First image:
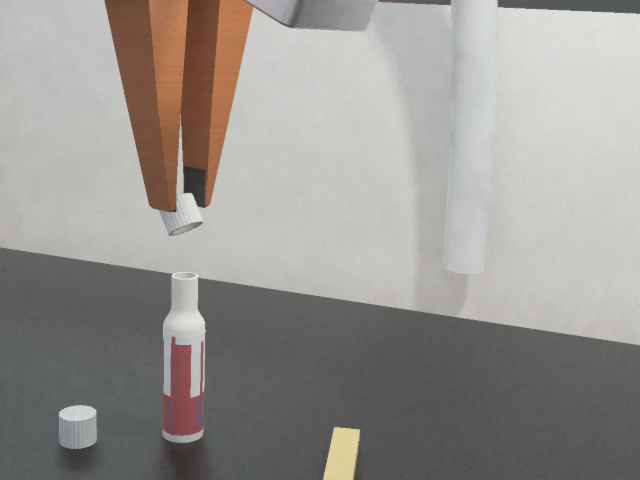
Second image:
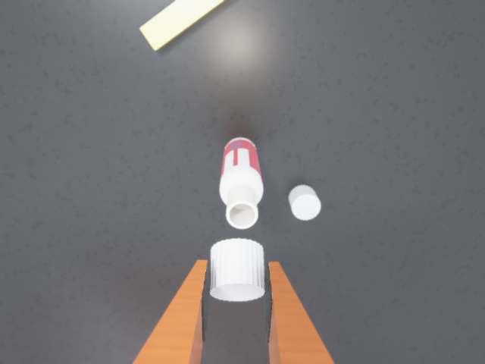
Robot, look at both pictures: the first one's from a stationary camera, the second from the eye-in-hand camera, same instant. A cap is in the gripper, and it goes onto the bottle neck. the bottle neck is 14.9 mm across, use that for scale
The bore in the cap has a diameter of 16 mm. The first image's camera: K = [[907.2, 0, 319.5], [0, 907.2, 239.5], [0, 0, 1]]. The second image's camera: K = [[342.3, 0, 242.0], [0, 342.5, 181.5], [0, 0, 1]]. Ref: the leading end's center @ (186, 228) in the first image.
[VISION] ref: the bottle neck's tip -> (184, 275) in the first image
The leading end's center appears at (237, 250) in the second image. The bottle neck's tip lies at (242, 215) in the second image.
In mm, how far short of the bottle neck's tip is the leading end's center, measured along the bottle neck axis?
26.5 mm

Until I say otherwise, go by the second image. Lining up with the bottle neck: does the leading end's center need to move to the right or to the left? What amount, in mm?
2.3 mm right

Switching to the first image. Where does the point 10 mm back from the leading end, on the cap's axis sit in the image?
(179, 212)

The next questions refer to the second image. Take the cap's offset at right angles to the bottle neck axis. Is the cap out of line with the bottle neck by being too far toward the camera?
No

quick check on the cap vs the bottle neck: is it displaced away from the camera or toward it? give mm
away from the camera, 2.0 mm

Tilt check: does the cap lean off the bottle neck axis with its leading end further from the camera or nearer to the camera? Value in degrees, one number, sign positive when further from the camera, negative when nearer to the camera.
-32

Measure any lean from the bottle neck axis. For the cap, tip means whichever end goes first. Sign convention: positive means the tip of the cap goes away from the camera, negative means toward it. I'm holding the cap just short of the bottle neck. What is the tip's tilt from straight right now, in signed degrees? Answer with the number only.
-32

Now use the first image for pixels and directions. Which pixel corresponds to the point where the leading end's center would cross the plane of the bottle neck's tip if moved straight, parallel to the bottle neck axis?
(185, 273)

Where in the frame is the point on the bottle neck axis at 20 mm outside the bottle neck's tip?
(185, 241)

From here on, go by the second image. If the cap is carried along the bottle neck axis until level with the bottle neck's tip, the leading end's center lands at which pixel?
(237, 218)

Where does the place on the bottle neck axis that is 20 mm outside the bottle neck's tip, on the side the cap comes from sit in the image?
(242, 237)

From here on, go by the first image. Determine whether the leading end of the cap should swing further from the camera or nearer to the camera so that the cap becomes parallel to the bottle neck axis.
further

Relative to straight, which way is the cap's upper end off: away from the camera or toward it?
Its upper end is off away from the camera.

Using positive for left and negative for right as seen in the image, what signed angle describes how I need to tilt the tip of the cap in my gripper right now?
22°

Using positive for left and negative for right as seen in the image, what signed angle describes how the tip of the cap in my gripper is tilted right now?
-22°
